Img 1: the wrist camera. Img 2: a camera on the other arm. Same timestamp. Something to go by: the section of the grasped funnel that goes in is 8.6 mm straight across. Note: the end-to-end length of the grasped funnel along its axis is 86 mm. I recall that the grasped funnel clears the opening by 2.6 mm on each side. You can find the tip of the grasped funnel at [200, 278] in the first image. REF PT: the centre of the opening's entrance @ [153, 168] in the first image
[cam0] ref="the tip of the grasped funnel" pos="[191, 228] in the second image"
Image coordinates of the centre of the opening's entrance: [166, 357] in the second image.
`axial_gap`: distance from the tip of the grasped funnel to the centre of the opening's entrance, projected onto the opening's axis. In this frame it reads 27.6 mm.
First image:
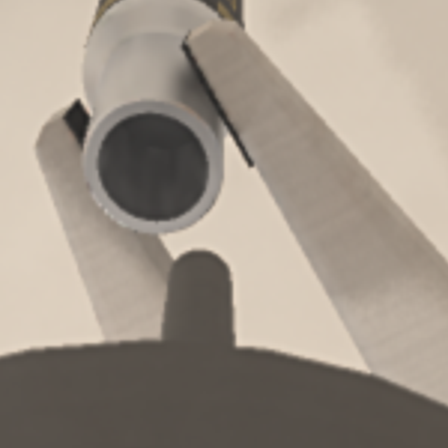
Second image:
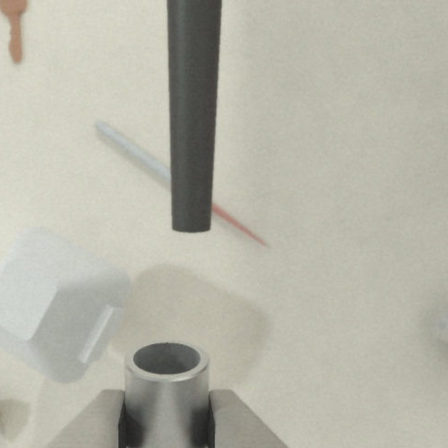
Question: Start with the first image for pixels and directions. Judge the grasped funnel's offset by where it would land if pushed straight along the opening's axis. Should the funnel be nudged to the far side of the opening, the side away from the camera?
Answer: No
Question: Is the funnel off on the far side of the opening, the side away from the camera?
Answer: Yes
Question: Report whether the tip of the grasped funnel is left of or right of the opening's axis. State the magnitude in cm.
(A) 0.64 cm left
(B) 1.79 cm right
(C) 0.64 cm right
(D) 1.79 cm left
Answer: C
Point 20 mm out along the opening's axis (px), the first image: [145, 233]
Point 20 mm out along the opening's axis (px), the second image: [166, 263]
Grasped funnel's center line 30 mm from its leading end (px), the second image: [193, 38]
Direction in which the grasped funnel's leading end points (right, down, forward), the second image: [0.00, 0.95, 0.30]
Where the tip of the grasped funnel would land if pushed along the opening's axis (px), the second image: [189, 369]
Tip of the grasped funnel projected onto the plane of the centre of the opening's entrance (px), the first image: [204, 184]
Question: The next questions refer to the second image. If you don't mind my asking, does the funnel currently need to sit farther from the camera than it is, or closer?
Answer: farther
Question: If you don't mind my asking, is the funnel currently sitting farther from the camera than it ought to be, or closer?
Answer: closer
